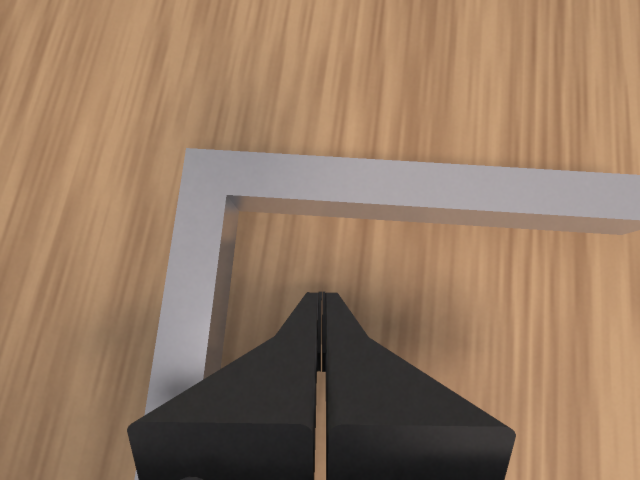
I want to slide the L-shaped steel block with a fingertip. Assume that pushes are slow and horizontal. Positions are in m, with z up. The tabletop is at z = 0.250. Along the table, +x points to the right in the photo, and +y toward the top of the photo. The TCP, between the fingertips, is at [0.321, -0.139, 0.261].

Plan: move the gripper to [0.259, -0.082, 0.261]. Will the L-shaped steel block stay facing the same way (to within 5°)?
No.

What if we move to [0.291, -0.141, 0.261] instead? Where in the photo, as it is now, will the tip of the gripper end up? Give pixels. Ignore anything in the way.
[228, 307]
